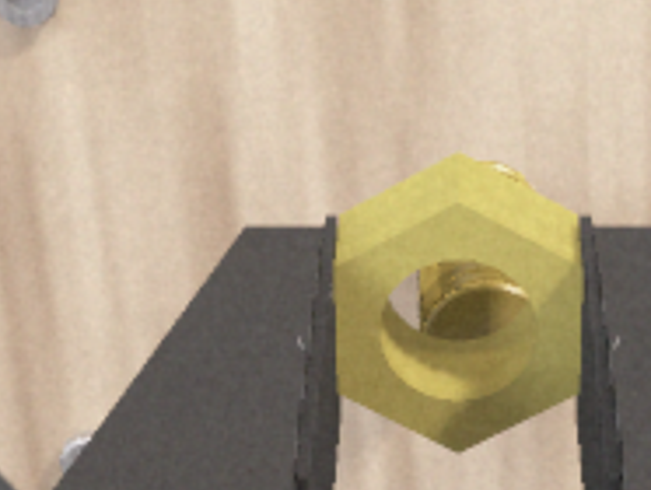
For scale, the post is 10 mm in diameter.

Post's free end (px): [489, 344]
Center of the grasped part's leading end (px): [458, 273]
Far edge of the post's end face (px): [492, 402]
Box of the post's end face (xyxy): [421, 285, 556, 402]
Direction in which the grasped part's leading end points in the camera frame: [0.00, -0.44, 0.90]
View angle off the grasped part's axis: 26.0°
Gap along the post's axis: 3 mm
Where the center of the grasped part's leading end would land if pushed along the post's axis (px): [457, 253]
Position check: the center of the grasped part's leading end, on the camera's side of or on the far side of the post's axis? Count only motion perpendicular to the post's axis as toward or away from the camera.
Camera's side
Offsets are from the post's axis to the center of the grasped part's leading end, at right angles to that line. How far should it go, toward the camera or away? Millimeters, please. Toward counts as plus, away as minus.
-7 mm
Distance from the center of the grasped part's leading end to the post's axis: 8 mm
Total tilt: 2.4°
